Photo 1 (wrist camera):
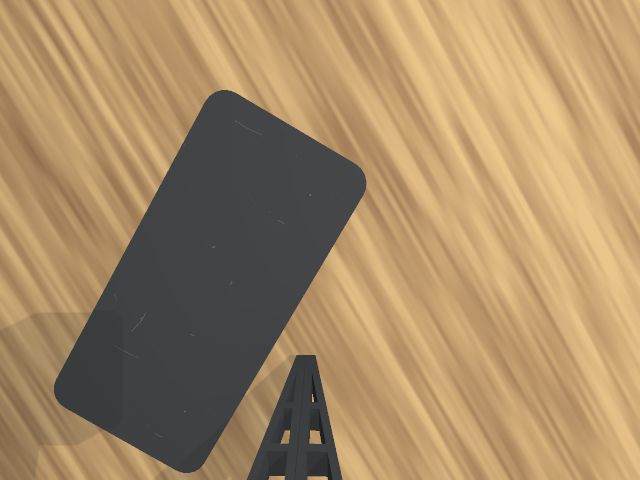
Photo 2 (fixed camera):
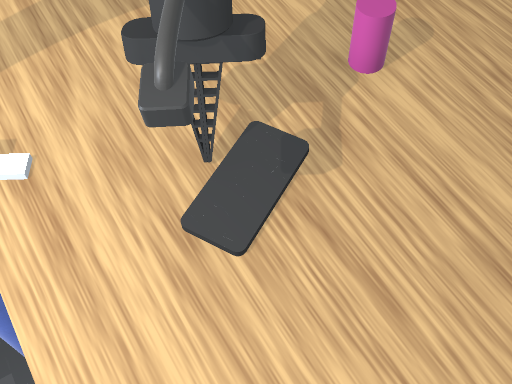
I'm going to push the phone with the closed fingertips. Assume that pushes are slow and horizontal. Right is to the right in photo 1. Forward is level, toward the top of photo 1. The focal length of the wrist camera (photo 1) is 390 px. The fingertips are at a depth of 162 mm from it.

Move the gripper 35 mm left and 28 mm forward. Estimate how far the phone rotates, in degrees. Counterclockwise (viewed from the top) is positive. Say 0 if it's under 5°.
0
